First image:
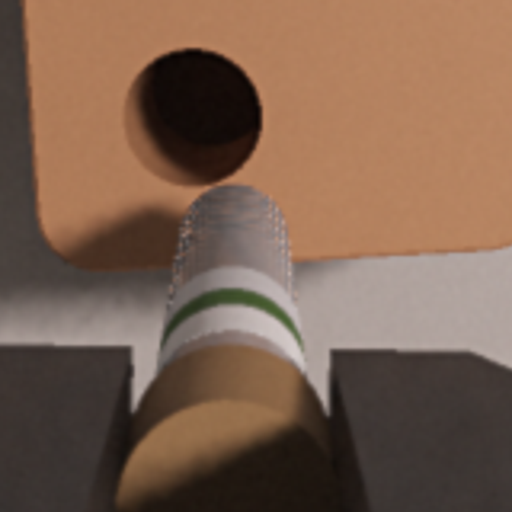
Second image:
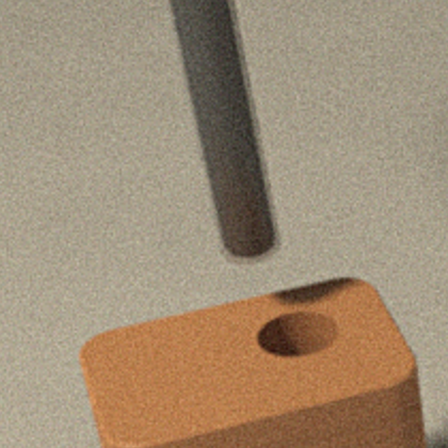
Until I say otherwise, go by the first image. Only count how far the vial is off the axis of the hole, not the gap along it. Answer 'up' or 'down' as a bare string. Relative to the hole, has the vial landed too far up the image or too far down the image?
down
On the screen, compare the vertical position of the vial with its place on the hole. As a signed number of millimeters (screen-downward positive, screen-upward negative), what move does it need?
-8.6 mm
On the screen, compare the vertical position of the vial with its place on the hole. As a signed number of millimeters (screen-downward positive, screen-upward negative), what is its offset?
+8.6 mm
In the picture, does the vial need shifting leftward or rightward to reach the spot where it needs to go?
It needs shifting leftward.
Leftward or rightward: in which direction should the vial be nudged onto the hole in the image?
Leftward
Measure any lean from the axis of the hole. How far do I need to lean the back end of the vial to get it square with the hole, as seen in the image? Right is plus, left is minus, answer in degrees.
-2°
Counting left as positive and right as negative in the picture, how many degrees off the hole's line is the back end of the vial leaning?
-2°
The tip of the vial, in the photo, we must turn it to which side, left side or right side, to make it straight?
right
